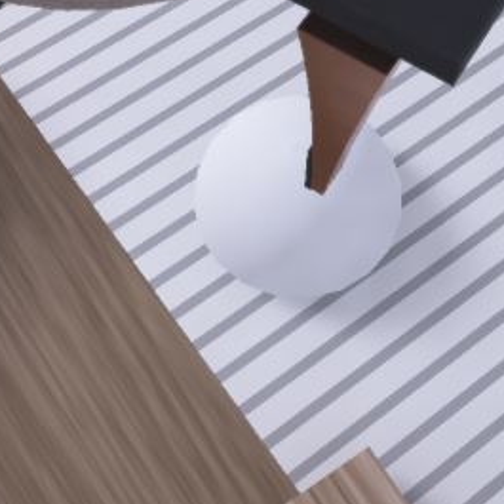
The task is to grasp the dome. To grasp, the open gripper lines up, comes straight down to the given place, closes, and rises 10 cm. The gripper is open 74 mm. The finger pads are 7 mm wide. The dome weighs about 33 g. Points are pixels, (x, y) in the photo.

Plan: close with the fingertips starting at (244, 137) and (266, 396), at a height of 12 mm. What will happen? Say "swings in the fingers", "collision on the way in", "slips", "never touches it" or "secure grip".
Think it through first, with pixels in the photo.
Way in: a finger hits the dome at (255, 116).
Answer: collision on the way in
